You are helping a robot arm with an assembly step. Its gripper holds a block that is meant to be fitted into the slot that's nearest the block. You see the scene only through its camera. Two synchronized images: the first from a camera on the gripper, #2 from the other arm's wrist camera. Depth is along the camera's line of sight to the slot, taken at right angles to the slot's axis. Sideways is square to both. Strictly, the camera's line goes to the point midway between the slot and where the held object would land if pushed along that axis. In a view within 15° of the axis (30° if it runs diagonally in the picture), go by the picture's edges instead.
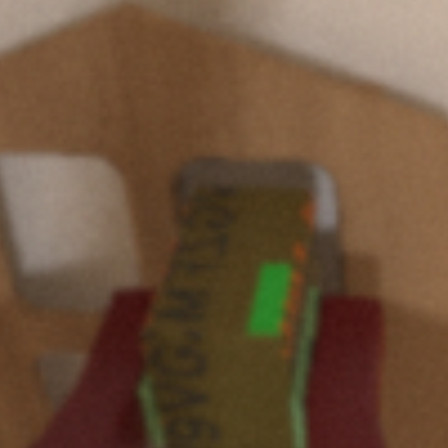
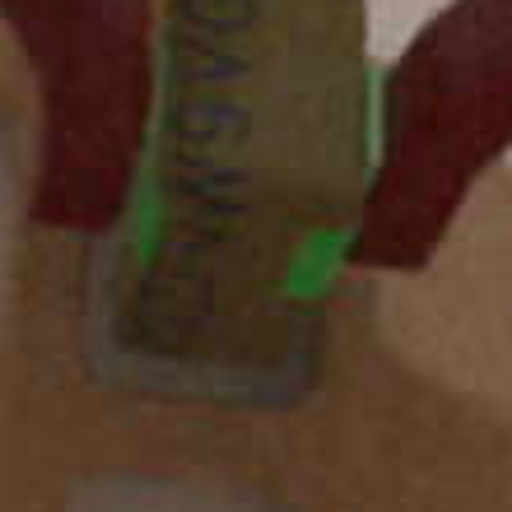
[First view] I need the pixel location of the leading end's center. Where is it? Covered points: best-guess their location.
(259, 257)
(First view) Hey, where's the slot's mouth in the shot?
(260, 252)
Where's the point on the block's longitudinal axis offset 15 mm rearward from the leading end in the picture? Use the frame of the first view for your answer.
(240, 336)
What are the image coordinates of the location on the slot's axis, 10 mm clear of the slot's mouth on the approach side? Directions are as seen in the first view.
(248, 302)
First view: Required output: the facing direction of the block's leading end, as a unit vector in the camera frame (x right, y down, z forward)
[0.01, -0.49, 0.87]
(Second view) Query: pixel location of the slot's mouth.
(204, 253)
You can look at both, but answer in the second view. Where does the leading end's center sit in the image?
(206, 247)
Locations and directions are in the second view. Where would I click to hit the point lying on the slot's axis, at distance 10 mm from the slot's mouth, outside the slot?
(224, 200)
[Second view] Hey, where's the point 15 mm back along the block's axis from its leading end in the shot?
(236, 165)
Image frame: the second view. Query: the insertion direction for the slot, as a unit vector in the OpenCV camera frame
[0.01, 0.47, 0.88]
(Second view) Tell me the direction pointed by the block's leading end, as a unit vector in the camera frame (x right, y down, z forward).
[0.01, 0.47, 0.88]
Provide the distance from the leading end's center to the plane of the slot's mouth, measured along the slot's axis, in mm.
1.1
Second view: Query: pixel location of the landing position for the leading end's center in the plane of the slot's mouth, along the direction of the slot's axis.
(204, 253)
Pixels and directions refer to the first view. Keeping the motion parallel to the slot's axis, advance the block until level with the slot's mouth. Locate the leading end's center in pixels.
(260, 252)
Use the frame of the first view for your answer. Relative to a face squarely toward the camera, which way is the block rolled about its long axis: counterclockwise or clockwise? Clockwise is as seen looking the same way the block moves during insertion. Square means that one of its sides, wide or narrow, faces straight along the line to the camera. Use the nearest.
Counterclockwise
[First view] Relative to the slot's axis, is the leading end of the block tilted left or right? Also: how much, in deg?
0 degrees
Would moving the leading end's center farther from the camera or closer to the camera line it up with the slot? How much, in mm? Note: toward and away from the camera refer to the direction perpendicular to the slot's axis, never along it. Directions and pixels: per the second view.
0.0 mm
